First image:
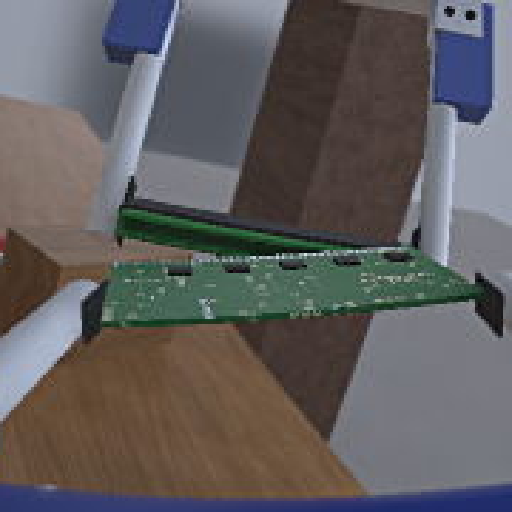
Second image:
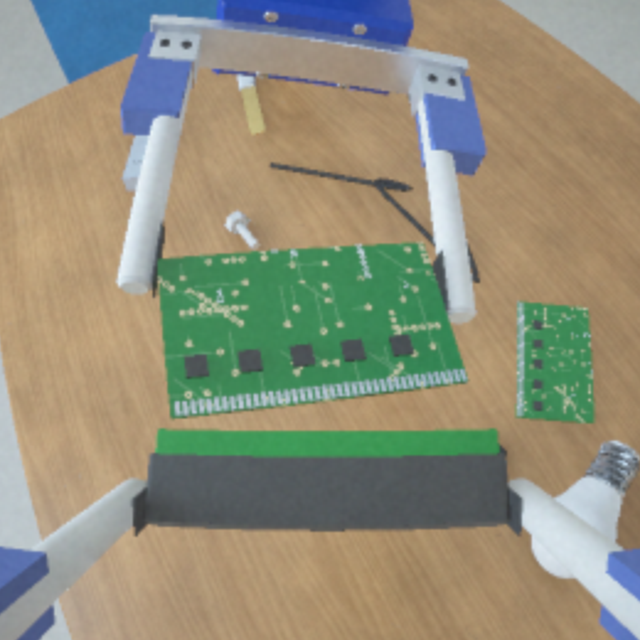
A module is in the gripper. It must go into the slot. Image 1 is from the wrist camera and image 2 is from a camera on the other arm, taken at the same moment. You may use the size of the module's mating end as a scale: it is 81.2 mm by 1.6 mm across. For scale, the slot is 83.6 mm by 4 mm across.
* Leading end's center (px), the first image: (265, 258)
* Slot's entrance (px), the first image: (267, 251)
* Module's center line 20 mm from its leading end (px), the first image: (279, 278)
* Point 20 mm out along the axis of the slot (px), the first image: (265, 265)
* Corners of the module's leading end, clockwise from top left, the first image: (119, 261), (403, 246), (403, 251), (119, 267)
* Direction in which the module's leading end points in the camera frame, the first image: [-0.20, -0.03, 0.98]
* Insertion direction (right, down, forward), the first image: [-0.01, 0.03, 1.00]
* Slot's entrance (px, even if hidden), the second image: (327, 434)
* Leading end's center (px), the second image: (328, 400)
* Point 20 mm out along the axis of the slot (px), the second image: (327, 361)
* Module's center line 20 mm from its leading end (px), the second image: (313, 333)
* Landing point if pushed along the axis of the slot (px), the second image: (328, 434)
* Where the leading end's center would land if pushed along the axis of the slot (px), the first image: (266, 252)

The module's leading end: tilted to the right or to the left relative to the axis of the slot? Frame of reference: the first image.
Left

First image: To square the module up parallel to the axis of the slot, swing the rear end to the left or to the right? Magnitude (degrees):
11.1 degrees left

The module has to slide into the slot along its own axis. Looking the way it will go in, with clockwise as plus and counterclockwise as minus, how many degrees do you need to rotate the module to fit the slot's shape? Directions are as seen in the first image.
+10.8°

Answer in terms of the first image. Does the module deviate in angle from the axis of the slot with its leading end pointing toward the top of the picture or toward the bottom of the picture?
Up

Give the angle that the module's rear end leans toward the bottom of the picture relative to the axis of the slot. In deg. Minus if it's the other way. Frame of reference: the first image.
3.2
